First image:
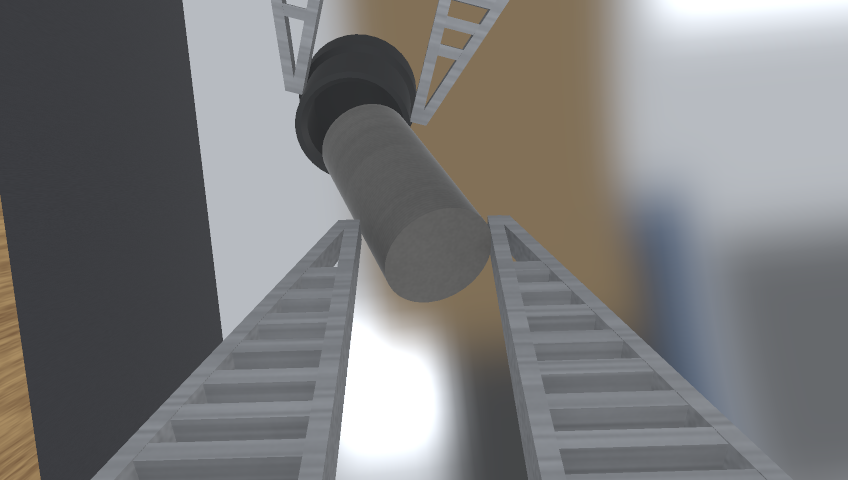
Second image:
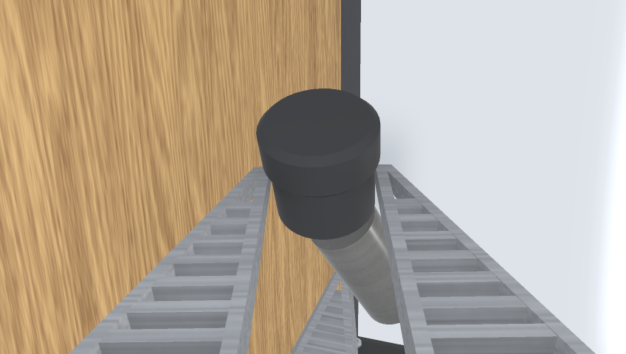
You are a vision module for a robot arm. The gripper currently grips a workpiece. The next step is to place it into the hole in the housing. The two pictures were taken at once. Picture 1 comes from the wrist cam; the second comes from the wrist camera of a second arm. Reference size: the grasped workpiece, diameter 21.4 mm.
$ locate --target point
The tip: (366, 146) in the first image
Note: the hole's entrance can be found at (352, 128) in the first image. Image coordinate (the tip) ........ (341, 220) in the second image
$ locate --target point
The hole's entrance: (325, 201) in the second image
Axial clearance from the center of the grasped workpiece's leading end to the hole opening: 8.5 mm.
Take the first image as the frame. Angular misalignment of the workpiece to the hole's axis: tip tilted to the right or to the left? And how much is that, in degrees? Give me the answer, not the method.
Left, 20.9°

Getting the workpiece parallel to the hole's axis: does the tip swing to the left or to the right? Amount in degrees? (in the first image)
Right, 20.9°

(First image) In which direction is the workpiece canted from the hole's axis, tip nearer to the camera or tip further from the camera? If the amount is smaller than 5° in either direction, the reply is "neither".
neither

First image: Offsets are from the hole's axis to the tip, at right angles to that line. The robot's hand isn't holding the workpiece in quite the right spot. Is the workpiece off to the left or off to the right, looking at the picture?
It's off to the right.

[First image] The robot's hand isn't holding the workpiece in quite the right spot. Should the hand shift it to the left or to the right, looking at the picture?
It should shift it to the left.

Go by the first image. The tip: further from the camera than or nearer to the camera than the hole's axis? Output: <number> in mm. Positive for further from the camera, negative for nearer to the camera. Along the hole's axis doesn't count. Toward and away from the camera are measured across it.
0

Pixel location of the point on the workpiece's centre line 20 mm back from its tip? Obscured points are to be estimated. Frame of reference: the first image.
(395, 189)

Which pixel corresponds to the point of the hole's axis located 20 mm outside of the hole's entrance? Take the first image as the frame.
(346, 162)

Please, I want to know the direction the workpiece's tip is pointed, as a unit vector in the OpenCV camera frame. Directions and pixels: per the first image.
[-0.36, -0.55, 0.75]

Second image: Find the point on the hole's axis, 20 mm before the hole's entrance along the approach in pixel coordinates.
(330, 245)

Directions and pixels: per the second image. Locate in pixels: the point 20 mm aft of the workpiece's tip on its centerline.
(366, 257)

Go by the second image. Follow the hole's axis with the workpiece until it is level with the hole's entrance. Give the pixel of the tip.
(339, 200)

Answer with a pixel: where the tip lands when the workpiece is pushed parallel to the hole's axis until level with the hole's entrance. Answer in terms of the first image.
(368, 132)
